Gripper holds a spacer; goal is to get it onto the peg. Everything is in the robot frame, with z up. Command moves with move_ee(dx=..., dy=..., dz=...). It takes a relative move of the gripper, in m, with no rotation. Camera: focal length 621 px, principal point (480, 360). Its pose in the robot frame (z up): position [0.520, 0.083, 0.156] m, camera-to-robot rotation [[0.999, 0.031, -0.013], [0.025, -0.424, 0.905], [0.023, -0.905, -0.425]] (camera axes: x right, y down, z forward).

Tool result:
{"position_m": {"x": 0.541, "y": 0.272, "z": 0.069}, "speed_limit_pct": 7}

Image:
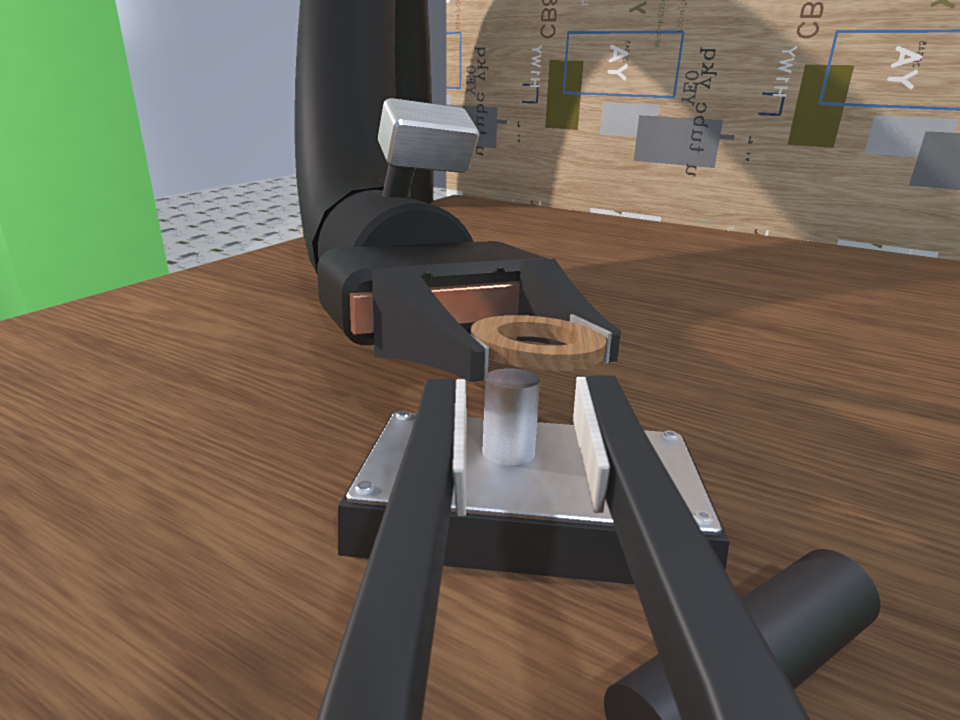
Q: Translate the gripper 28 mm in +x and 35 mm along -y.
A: move_ee(dx=0.028, dy=-0.035, dz=0.000)
